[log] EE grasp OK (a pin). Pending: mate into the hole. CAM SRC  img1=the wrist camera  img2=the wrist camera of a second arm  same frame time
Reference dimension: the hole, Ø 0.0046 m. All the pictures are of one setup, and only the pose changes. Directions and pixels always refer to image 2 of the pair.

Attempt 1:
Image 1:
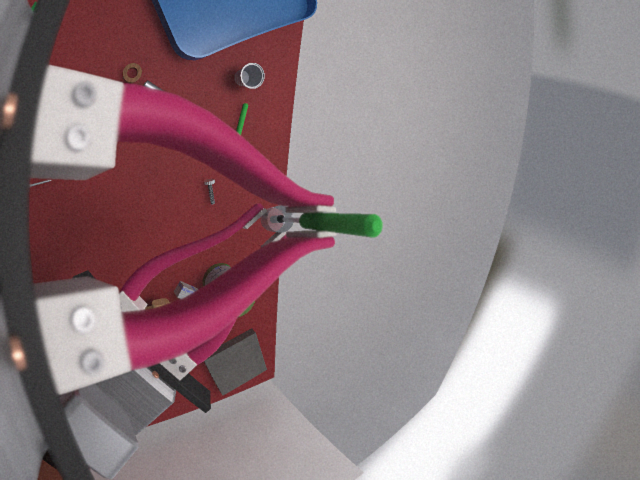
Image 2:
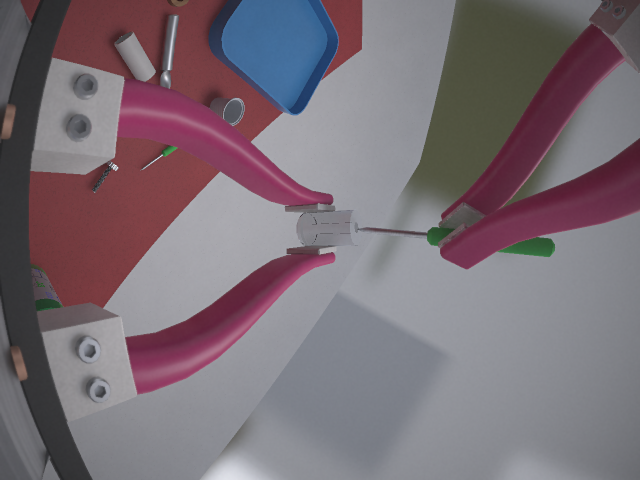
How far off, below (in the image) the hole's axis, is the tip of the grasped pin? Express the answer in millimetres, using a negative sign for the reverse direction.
0.7
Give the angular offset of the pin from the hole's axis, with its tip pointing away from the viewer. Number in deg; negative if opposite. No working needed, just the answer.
-4
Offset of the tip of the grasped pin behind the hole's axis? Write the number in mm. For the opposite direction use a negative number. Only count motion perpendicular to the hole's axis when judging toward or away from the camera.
0.7

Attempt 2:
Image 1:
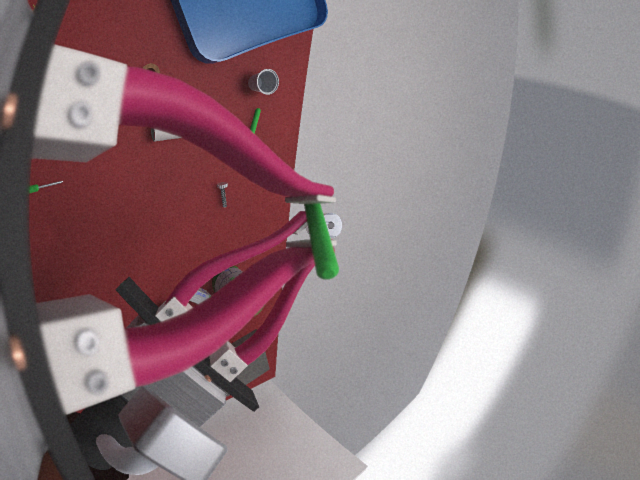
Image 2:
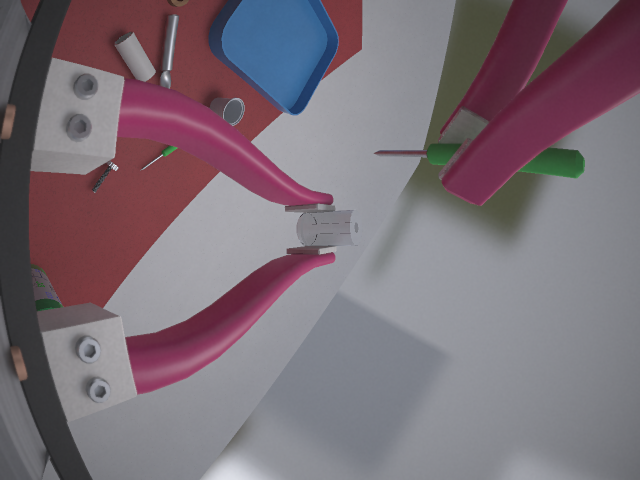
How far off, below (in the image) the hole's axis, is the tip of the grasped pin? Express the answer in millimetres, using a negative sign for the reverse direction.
-31.2
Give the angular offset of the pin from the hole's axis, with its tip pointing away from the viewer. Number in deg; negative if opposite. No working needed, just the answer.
31
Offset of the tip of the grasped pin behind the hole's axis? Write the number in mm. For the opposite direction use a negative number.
5.8

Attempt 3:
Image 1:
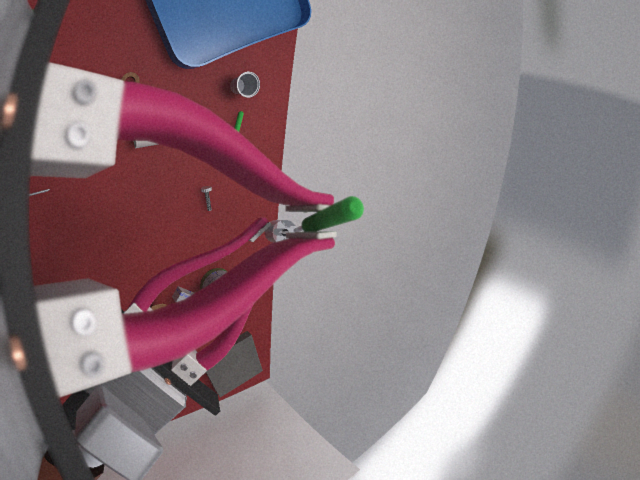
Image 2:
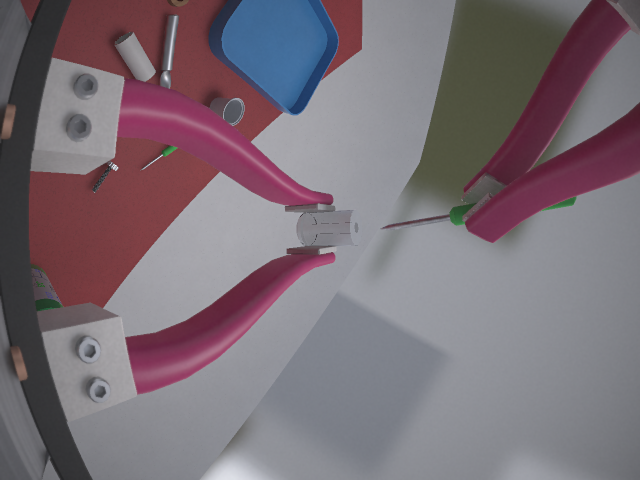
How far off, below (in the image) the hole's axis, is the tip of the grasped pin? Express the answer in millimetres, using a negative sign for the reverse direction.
0.9
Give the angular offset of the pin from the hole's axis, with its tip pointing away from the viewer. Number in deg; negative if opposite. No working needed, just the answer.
-1
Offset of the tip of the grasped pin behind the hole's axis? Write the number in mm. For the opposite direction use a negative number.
2.7

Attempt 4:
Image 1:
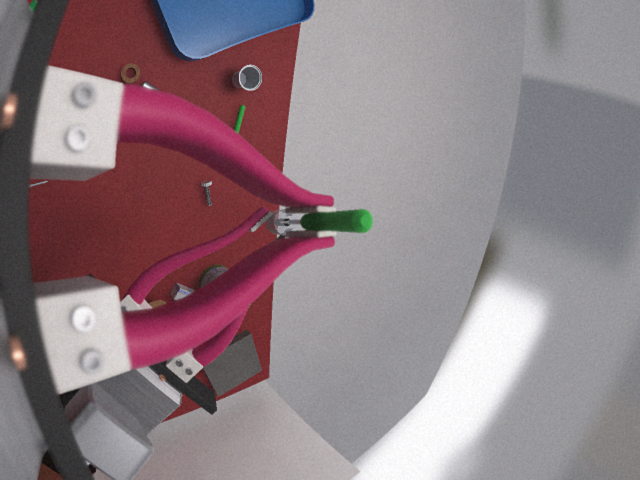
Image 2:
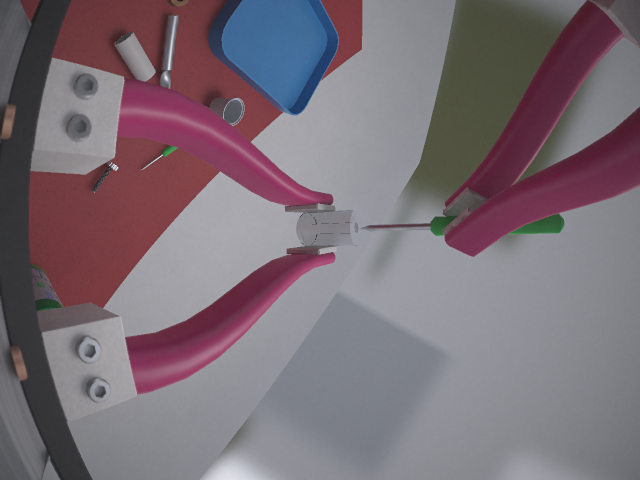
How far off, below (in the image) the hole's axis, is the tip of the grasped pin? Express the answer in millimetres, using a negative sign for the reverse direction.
0.4
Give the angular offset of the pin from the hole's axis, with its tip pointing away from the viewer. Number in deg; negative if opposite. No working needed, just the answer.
0
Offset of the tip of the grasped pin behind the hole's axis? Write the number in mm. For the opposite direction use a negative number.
0.5
